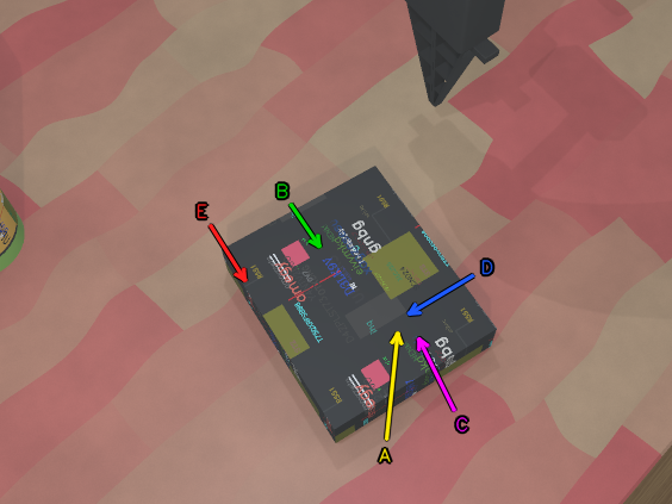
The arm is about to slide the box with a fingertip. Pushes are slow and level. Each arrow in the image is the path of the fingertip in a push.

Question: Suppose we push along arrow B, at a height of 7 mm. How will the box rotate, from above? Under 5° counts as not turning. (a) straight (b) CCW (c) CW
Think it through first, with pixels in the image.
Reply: The push goes from (291, 204) to (319, 246).
In the image, it goes mostly down.
The center of mass is at (356, 298). Projected to the push's height, it's at (356, 303).
The push's line passes through the center of mass.
Pushing down, through the center of mass, slides it with almost no turn.
Answer: a
